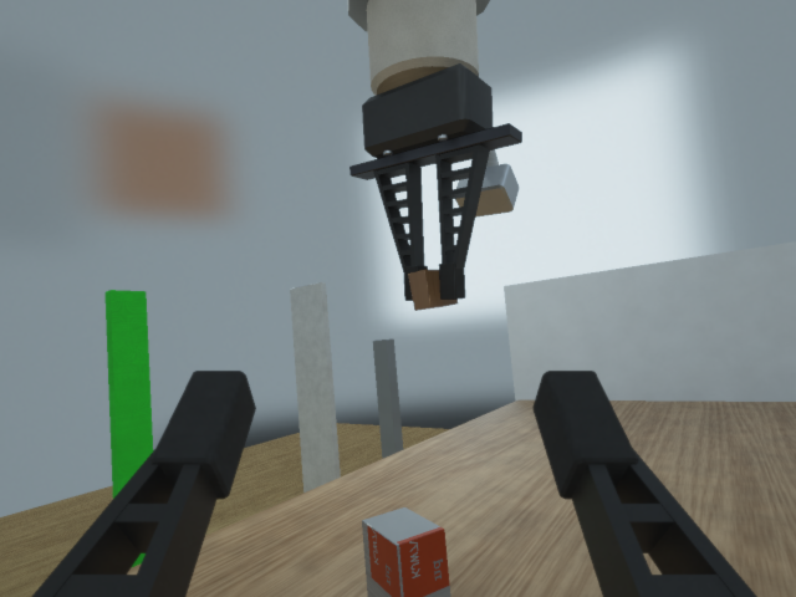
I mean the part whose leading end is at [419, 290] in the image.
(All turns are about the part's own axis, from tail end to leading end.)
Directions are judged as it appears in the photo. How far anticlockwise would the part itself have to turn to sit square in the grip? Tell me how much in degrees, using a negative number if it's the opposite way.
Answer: -8.8
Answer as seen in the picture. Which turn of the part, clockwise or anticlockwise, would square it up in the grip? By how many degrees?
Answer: Clockwise, 8.8 deg
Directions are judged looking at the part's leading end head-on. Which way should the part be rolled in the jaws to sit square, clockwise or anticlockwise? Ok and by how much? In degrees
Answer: Clockwise, 8.8 deg
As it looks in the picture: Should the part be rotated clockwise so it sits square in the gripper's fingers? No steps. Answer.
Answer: Yes
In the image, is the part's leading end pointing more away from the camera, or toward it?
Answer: Toward
